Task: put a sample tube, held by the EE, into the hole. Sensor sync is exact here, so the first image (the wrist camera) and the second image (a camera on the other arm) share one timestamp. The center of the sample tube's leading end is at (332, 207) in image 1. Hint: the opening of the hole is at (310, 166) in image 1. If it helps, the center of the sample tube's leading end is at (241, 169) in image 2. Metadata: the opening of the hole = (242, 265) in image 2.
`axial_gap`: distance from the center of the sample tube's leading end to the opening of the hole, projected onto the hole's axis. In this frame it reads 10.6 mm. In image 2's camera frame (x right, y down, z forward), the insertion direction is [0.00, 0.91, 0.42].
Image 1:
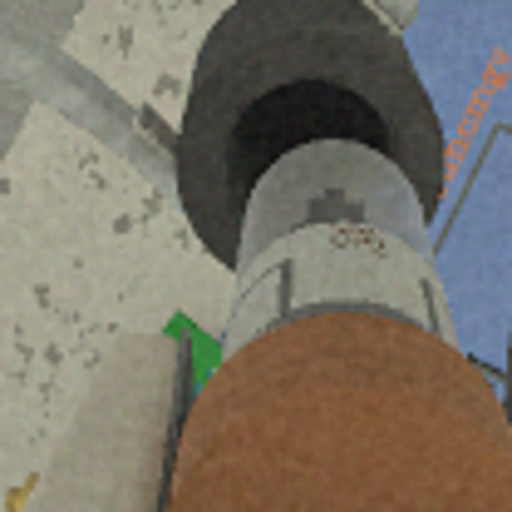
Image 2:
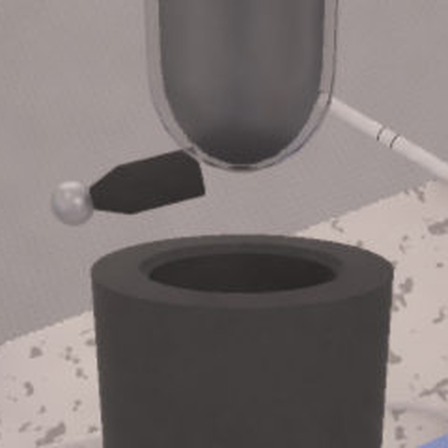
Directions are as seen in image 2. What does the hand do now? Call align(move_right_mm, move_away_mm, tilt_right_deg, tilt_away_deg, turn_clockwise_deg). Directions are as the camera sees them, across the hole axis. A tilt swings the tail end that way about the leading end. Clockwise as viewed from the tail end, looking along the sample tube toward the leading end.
align(0.0, -3.4, 0, 2, 0)
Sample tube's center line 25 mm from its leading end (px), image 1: (335, 267)
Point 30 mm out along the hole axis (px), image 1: (318, 237)
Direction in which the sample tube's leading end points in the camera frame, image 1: [-0.01, -0.28, 0.96]
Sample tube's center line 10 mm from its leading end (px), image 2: (241, 78)
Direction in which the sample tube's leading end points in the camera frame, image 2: [0.00, 0.89, 0.45]
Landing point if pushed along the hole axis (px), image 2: (242, 258)
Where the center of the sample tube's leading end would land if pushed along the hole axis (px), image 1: (329, 183)
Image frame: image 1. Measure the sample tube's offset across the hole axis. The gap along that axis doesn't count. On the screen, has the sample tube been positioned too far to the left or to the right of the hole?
It has been positioned too far to the right.
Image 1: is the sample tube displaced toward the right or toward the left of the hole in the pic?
toward the right
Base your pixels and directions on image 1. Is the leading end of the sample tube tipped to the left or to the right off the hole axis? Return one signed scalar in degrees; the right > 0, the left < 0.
1
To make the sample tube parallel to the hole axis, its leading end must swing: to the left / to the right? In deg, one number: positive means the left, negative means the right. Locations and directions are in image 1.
1
